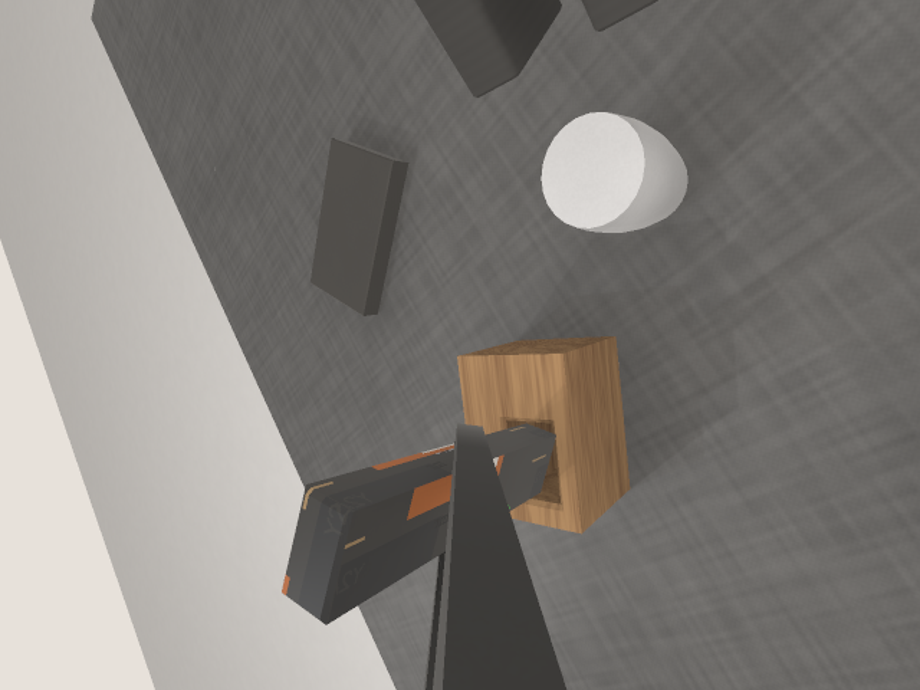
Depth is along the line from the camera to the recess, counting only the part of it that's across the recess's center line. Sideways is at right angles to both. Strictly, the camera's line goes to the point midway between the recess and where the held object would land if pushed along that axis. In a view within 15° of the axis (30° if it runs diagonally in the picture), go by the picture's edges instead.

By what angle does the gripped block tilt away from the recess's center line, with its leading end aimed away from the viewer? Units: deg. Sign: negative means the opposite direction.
14
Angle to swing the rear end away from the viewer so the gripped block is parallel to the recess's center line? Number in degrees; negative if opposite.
14
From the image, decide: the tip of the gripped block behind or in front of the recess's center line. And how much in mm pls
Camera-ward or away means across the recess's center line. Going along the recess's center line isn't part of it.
4 mm in front
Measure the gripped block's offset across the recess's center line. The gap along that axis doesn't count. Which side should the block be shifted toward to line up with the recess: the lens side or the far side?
the far side
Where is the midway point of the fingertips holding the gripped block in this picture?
(459, 486)
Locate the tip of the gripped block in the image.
(534, 457)
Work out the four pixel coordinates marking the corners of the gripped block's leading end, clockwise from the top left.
(529, 426), (554, 436), (539, 488), (515, 477)
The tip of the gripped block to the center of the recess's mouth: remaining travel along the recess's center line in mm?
3 mm
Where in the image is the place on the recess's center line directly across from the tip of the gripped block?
(525, 465)
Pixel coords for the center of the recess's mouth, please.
(530, 462)
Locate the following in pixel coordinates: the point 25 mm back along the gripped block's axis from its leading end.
(497, 473)
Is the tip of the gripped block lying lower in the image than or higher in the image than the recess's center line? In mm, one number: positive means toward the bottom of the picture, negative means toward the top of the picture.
-1
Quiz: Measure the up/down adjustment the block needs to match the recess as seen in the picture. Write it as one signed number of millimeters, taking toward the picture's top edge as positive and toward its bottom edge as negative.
-1 mm
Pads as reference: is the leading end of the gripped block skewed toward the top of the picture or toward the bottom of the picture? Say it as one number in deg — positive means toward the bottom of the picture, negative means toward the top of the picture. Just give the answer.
11
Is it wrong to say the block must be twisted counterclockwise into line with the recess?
No
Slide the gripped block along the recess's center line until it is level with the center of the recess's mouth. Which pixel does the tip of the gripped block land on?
(538, 454)
